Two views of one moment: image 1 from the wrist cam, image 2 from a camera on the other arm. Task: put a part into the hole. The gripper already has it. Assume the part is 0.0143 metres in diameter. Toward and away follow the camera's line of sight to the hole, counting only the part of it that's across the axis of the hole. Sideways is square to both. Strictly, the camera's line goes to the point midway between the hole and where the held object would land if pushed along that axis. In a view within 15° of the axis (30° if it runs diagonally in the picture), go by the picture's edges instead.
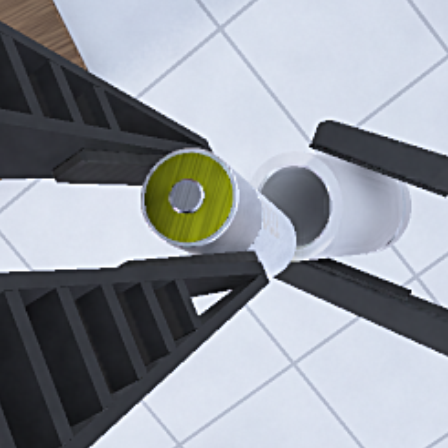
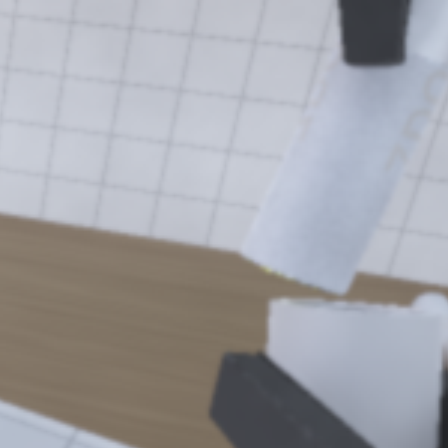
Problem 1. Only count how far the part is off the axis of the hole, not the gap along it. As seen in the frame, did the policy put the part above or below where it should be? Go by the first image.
Below

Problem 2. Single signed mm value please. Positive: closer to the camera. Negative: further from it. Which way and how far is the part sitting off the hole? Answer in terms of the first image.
-5

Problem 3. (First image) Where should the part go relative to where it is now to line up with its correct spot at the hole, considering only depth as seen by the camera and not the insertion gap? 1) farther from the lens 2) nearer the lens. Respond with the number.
2

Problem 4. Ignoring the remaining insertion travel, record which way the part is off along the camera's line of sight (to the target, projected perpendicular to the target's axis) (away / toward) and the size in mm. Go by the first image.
Away, 5 mm

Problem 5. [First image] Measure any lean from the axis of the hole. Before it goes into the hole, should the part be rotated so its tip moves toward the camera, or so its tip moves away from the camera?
It should be rotated so its tip moves toward the camera.

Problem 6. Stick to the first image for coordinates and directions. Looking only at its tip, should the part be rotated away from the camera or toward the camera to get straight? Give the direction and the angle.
Toward the camera, 18.3°

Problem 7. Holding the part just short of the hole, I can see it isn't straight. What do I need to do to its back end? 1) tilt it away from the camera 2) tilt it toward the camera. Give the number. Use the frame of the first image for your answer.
1

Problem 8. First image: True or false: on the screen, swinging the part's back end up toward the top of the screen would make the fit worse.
True

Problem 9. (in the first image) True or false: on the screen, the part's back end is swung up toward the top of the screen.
True

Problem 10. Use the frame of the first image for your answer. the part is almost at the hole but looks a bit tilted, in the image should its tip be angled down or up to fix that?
its tip should be angled up.
